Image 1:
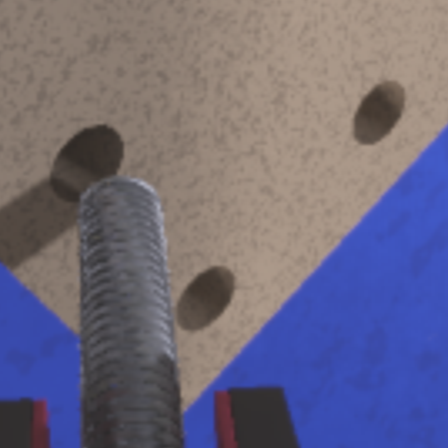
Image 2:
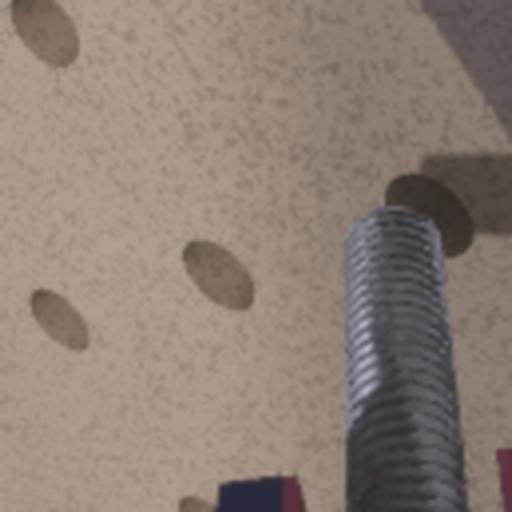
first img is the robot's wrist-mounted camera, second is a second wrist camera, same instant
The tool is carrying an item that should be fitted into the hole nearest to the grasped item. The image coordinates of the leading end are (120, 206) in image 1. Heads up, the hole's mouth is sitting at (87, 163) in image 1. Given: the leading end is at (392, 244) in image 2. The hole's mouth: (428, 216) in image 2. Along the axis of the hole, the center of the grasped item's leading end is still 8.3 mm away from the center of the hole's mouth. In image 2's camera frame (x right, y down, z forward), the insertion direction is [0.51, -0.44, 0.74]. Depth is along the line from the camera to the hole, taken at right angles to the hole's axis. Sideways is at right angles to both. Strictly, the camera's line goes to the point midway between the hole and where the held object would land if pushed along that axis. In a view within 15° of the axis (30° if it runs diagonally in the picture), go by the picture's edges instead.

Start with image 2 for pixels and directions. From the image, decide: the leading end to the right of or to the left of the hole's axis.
Left
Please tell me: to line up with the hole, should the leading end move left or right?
Right
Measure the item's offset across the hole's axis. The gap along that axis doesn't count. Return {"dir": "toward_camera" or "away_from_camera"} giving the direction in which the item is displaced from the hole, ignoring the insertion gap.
{"dir": "toward_camera"}
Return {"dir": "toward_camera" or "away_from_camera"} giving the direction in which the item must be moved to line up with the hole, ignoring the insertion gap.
{"dir": "away_from_camera"}
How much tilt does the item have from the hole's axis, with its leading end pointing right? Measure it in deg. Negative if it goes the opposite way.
-25.6
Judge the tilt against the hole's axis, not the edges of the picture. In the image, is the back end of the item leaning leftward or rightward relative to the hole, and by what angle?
Rightward, 25.6°
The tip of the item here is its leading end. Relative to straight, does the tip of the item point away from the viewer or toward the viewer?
away
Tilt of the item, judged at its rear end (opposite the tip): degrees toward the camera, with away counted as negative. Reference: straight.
19.6°
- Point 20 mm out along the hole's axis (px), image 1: (168, 241)
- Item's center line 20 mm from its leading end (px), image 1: (125, 311)
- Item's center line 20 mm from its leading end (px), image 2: (399, 367)
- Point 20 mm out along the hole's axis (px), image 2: (344, 323)
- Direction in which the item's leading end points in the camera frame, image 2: [-0.01, -0.44, 0.90]
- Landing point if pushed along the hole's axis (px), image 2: (426, 202)
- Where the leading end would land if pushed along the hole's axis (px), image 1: (88, 176)
